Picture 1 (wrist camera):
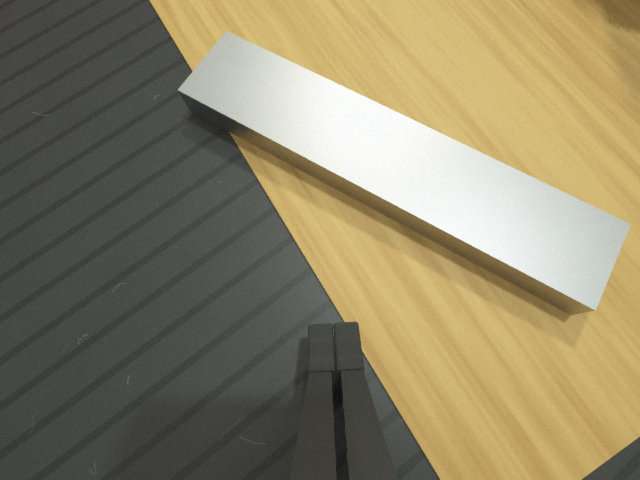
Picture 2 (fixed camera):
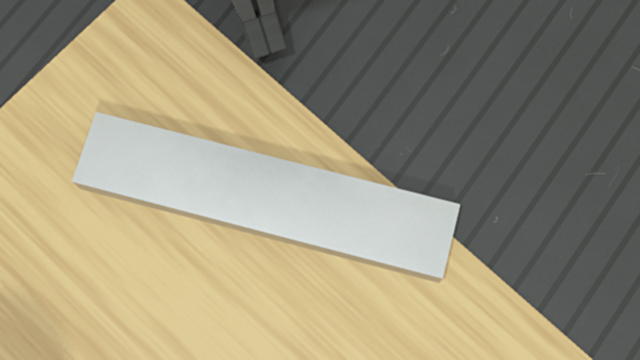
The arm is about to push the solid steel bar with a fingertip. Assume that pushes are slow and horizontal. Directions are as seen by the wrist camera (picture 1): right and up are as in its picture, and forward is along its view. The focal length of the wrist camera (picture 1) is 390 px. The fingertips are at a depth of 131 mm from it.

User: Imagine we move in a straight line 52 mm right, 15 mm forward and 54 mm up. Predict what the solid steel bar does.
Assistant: It slides, and turns counterclockwise by about 20° (seen from above).

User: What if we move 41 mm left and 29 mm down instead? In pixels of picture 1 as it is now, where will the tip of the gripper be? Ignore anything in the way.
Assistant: (212, 428)
